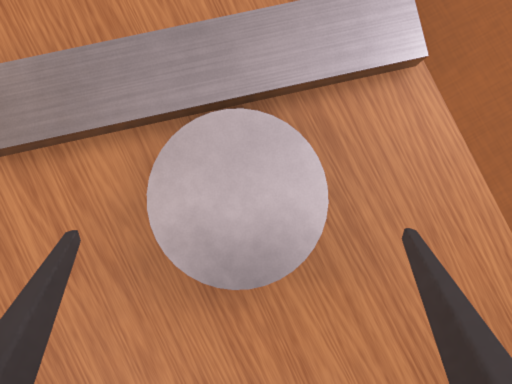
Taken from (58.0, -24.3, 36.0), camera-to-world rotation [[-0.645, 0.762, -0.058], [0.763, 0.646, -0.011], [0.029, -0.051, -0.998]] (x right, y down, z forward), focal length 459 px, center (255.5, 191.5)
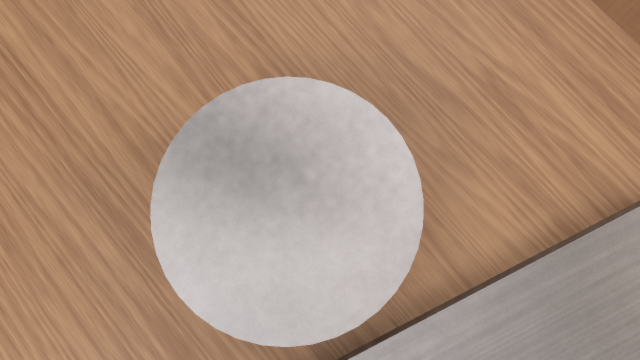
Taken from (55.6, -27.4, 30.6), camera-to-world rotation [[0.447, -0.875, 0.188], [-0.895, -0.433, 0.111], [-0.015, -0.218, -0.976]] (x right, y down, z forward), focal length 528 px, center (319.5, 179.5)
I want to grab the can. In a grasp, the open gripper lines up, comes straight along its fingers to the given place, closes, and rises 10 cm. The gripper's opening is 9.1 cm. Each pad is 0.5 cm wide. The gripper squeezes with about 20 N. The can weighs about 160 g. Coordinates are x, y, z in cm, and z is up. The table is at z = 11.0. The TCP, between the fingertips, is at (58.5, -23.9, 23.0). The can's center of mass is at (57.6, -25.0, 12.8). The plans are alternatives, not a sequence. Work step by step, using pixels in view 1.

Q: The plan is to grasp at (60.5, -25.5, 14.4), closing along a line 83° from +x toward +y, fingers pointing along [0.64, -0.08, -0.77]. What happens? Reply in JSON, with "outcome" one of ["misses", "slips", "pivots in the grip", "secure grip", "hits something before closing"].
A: Open fingertips: (122, 167) and (254, 311)
Their height above the table: 3.4 cm
Way in: clear.
The fingers overlap it by 0.4 cm from their tips.
They meet a corner or a slope.
That's too steep for friction to hold.
Answer: {"outcome": "slips"}

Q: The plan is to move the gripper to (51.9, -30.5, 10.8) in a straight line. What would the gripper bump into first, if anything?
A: Path of the gripper's tip: (242, 234) to (228, 58)
Height above the table: 12.0 cm to -0.2 cm
After 12.8 cm, a finger hits the solid steel bar at (137, 78).
Answer: The solid steel bar
